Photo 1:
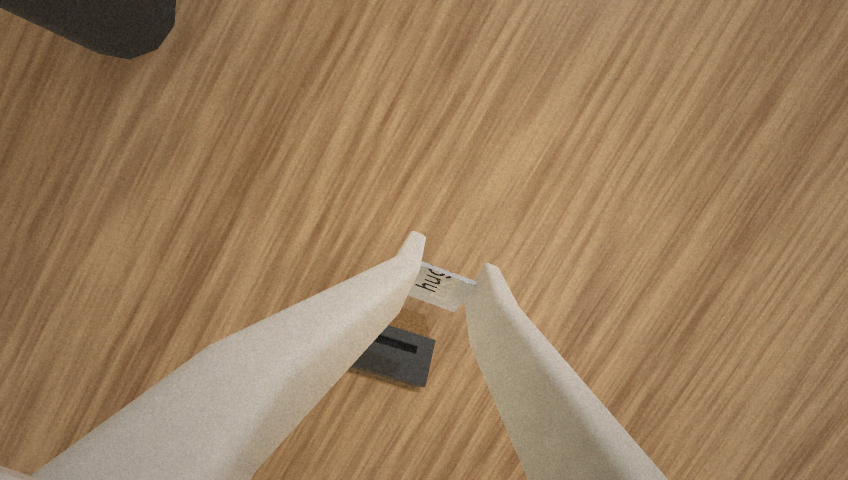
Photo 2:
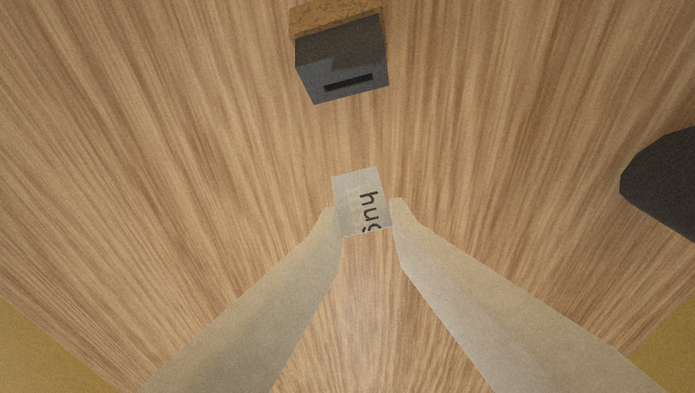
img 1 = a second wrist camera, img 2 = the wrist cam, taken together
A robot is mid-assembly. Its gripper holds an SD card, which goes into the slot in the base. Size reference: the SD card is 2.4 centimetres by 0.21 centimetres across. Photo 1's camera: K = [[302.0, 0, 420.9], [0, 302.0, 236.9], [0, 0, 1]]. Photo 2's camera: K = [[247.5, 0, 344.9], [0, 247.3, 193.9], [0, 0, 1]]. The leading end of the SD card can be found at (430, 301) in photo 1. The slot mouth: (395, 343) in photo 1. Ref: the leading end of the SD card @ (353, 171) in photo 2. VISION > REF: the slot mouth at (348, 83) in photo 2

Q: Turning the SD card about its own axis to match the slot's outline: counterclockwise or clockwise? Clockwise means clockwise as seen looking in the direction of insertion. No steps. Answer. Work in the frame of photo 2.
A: counterclockwise

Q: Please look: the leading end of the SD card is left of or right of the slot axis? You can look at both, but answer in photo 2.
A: left

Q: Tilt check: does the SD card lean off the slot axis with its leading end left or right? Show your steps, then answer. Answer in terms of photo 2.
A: Leading end at (353, 171)
30 mm back along its center line: (366, 227)
If it were straight, that would be at (359, 228)
The difference has a component of 7.3 px right
At about 2.15 px/mm, that's 7.3 / 2.15 = 3.4 mm
Its back end leans asin(3.4 / 30) = 7° that way, so its leading end points left
=> left

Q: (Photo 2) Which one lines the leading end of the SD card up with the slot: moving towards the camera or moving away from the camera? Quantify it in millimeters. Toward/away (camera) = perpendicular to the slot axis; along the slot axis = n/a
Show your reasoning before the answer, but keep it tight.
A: Leading end at (353, 171), slot at (348, 83)
Gap along the axis ≈ 45.1 mm
Pushed straight in, it lands at (346, 105)
Its miss has a component of 21.9 px away from the camera
Scale that way ≈ 1.39 px/mm
Offset = 21.9 / 1.39 = 15.8 mm
=> towards, 15.8 mm

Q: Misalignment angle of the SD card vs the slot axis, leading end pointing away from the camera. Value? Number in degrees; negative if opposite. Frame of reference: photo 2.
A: -3

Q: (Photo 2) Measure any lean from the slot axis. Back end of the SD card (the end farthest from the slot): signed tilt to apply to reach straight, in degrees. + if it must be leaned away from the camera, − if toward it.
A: -3°
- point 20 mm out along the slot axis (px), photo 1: (401, 338)
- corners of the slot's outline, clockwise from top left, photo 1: (374, 333), (417, 346), (415, 353), (372, 340)
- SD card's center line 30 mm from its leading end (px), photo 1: (445, 274)
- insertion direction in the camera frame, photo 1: [-0.24, 0.43, 0.87]
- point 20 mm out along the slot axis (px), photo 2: (351, 112)
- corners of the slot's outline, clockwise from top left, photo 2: (323, 86), (371, 73), (372, 79), (326, 92)
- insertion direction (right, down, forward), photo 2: [-0.08, -0.90, 0.42]
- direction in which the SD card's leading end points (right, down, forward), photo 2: [-0.19, -0.91, 0.37]
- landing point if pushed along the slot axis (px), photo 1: (410, 320)
